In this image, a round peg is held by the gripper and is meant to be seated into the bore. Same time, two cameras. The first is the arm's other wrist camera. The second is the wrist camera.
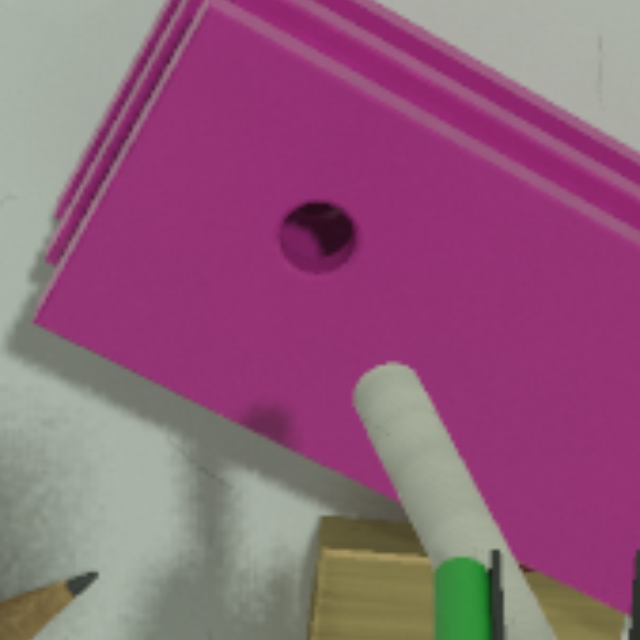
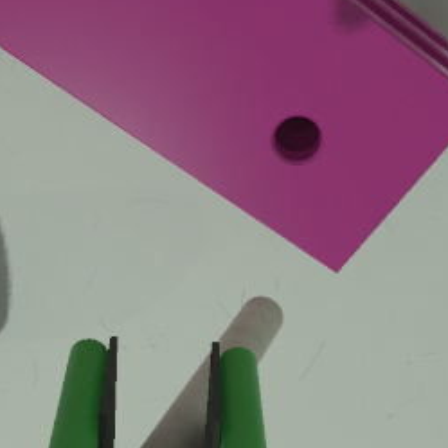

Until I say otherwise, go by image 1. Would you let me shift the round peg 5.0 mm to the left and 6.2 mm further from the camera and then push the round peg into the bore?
Not yet. Swing the round peg's rear end 13° to the left and 9° nearer to the camera, pivoting on its tip. Then make that move, and slide it straight in.
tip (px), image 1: (386, 392)
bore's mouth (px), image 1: (317, 240)
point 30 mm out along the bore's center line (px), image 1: (324, 380)
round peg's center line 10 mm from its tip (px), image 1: (424, 466)
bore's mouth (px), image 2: (297, 140)
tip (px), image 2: (262, 316)
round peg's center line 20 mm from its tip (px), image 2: (220, 379)
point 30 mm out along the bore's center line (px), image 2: (302, 221)
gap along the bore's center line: 45.1 mm
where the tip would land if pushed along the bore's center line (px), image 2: (263, 175)
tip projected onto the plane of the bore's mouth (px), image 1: (365, 177)
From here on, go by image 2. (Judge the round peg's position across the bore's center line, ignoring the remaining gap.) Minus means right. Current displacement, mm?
5.5 mm
